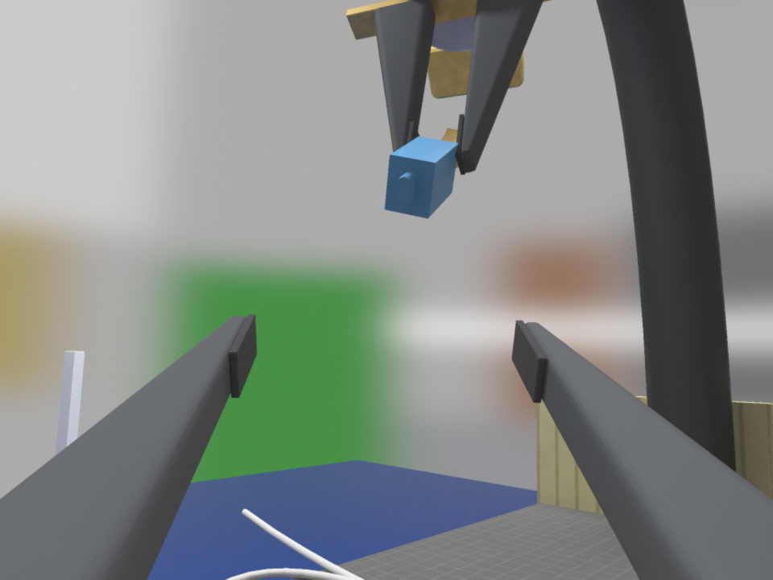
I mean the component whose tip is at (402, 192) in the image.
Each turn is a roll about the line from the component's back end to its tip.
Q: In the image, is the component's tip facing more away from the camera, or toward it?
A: Toward
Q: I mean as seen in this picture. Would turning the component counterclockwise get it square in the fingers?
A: Yes
